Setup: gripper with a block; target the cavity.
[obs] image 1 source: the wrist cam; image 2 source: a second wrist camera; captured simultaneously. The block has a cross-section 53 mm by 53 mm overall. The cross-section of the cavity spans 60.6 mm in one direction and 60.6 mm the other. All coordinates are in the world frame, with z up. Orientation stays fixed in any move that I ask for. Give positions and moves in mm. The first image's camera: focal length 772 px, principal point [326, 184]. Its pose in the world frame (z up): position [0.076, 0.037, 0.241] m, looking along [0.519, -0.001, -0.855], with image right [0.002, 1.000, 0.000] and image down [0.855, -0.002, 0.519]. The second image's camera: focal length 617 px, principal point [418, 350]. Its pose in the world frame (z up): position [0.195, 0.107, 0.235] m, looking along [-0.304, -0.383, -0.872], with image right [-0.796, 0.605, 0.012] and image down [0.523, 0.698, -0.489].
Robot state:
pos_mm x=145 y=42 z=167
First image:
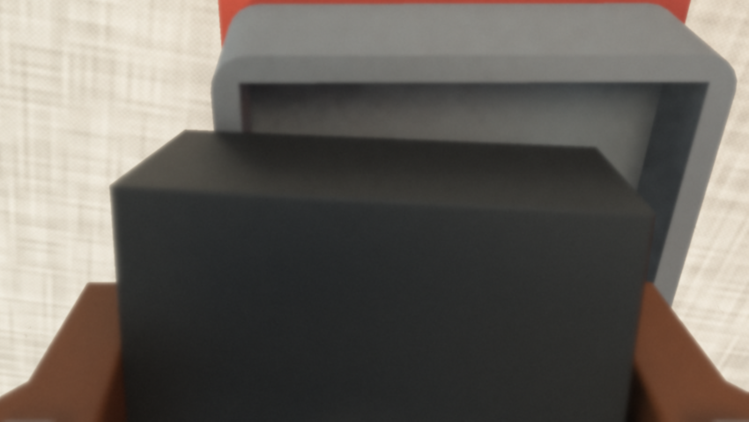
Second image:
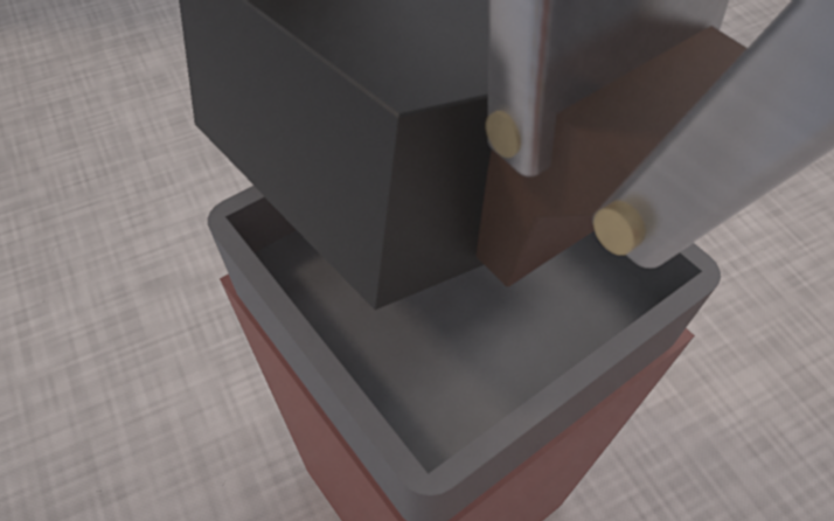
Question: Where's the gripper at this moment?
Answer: x=145 y=42 z=167

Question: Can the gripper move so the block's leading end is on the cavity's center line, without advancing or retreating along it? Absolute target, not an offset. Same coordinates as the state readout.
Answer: x=143 y=54 z=167

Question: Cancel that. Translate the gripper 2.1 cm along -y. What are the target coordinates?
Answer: x=145 y=21 z=167
